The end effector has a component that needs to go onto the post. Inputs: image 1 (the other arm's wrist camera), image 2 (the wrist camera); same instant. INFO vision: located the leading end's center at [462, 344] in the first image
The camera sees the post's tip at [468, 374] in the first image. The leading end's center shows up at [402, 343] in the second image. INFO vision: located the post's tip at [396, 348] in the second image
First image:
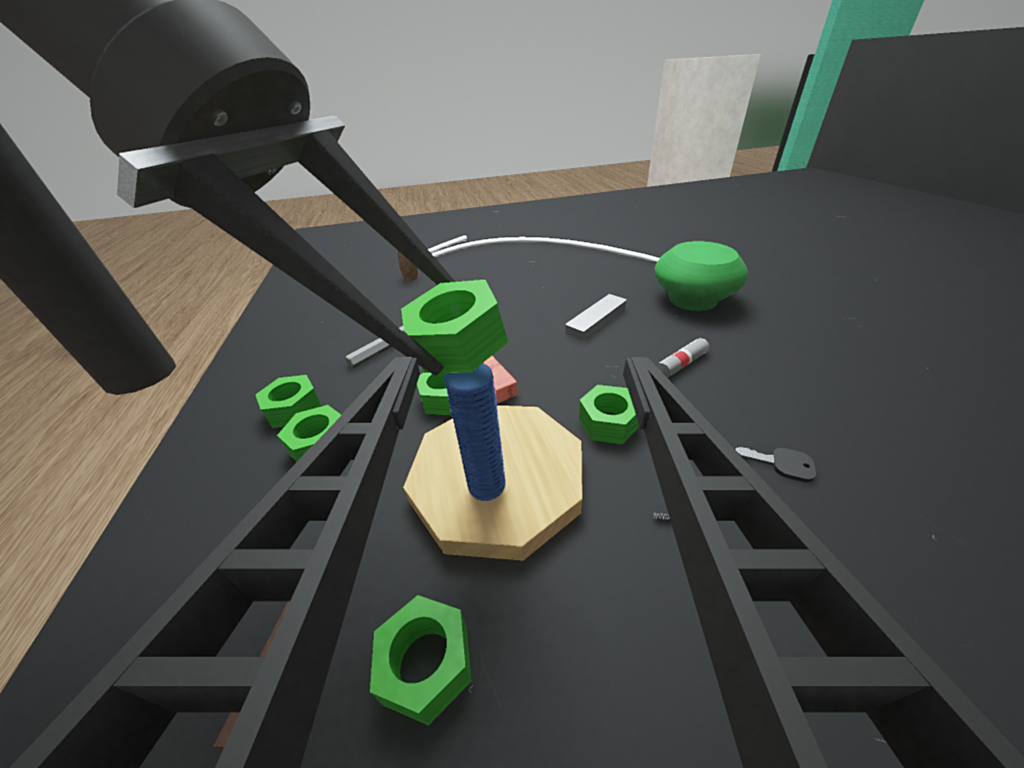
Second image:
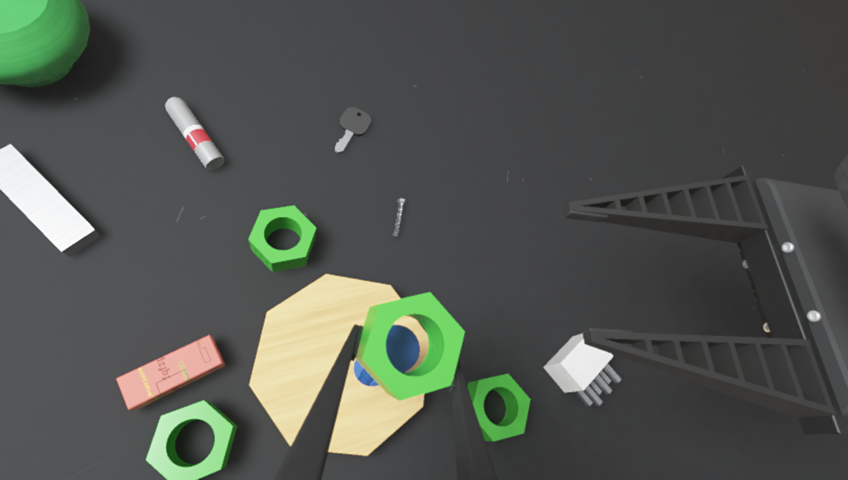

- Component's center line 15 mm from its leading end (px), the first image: [451, 316]
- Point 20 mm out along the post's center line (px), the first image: [462, 338]
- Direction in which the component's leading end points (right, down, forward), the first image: [0.21, 0.72, 0.66]
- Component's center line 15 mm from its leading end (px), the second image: [411, 344]
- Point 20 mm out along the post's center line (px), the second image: [405, 341]
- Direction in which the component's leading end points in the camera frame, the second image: [-0.31, 0.20, 0.93]
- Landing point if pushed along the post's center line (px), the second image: [395, 349]
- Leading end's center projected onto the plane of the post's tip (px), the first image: [467, 373]
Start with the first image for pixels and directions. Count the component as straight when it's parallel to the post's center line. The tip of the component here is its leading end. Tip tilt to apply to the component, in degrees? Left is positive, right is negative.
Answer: +10°
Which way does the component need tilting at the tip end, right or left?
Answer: Left
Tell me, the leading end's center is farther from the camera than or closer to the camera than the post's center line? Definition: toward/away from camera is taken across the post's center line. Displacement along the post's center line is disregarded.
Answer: Farther
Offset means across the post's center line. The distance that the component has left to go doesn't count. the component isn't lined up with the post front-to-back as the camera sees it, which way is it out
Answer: back, away from the camera
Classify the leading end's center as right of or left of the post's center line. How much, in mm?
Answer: 0.4 mm left
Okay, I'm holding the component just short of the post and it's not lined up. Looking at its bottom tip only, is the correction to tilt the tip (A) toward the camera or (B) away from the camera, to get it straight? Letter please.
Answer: A
